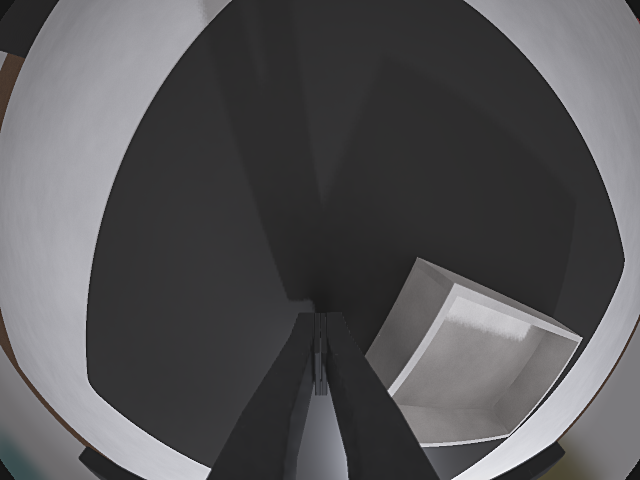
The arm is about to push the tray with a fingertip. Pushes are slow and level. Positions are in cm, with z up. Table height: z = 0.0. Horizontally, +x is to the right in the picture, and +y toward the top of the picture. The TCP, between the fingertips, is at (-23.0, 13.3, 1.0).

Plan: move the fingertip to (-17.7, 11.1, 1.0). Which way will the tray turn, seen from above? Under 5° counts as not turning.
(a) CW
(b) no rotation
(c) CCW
b
